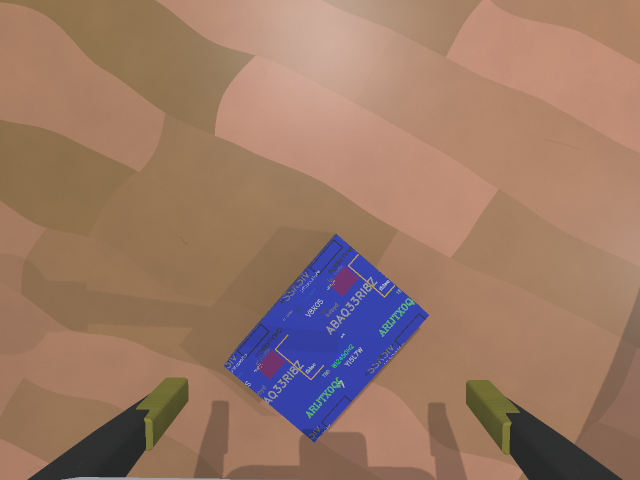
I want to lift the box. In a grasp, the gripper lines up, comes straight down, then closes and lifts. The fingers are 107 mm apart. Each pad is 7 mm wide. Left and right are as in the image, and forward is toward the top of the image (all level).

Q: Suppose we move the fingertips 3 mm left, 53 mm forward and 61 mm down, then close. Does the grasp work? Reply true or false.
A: false

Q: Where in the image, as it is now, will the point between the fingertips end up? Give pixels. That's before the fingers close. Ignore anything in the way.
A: [321, 242]
